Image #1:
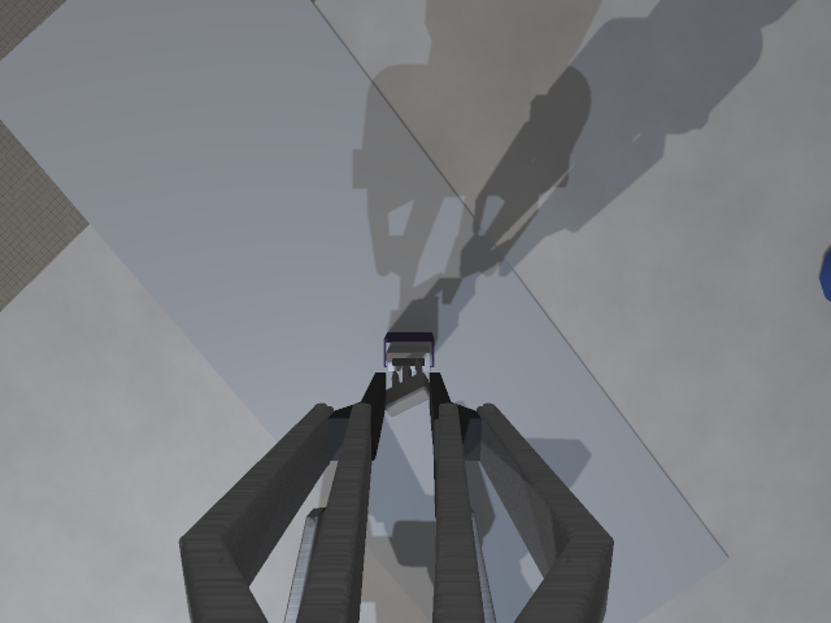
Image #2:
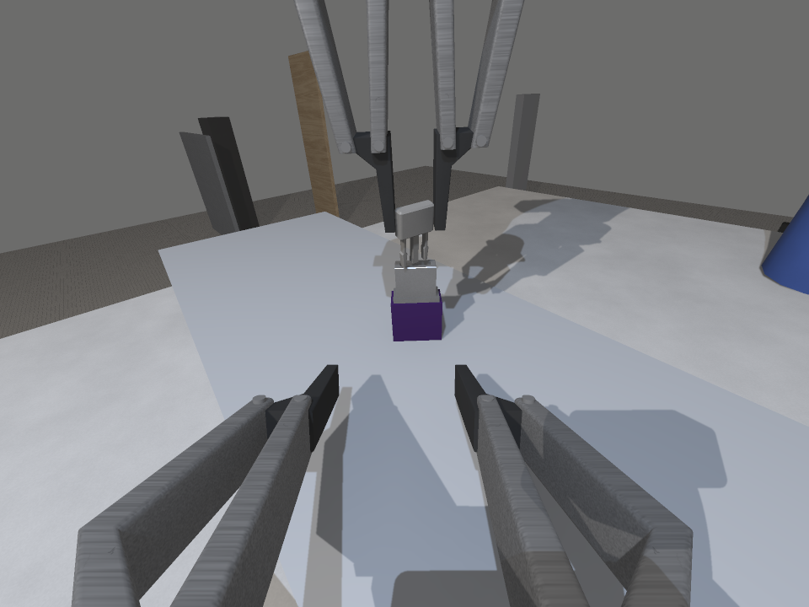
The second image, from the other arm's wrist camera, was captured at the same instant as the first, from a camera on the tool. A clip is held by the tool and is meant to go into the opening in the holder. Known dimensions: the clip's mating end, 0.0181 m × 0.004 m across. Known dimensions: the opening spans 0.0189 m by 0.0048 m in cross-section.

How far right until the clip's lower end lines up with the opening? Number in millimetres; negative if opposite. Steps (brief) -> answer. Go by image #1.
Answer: Tip at (406, 368), opening at (408, 362)
Gap along the axis ≈ 2.6 mm
Pushed straight in, it lands at (407, 366)
Its miss has a component of 1.4 px left
Scale that way ≈ 1.74 px/mm
Offset = 1.4 / 1.74 = 0.8 mm
So: 0.8
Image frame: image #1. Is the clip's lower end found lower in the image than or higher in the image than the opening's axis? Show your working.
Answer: Tip at (406, 368), opening at (408, 362)
Gap along the axis ≈ 2.6 mm
Pushed straight in, it lands at (407, 366)
Its miss has a component of 4.8 px down in the image
Scale that way ≈ 1.71 px/mm
Offset = 4.8 / 1.71 = 2.8 mm
So: lower
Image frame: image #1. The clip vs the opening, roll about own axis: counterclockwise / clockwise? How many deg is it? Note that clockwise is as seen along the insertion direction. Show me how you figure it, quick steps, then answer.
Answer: Across its tip, its midline runs from (394, 374) to (419, 361)
Matched to the opening, that would run from (392, 368) to (421, 367)
So it's rolled about 29° counterclockwise
So: counterclockwise, 29°
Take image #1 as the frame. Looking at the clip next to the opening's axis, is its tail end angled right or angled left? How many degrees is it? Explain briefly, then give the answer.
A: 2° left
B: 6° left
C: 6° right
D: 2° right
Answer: Tip at (406, 368)
30 mm back along its center line: (407, 395)
If it were straight, that would be at (405, 384)
The difference has a component of 2.1 px right
At about 2.08 px/mm, that's 2.1 / 2.08 = 1.0 mm
Its tail end leans asin(1.0 / 30) = 2° that way, so its tip points left
So: D
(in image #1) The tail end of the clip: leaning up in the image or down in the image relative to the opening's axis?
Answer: down
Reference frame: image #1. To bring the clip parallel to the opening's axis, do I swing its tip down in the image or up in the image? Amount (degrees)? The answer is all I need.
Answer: down, 11°
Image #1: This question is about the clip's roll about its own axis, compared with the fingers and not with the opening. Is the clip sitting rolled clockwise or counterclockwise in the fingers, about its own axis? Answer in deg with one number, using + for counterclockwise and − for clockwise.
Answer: 28
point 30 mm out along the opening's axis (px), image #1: (407, 377)
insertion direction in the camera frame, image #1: [0.00, -0.09, 1.00]
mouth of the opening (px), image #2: (415, 263)
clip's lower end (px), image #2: (413, 261)
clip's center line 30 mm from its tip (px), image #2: (414, 216)
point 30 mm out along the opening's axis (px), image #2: (414, 215)
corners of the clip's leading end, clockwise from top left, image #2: (400, 264), (423, 256), (427, 259), (403, 267)
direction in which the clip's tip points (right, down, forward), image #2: [0.01, 0.73, 0.68]
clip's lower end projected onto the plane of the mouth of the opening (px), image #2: (414, 265)
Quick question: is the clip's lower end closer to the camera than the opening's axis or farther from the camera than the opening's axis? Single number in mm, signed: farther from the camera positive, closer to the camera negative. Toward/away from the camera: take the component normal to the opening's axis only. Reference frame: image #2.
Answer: -2.8
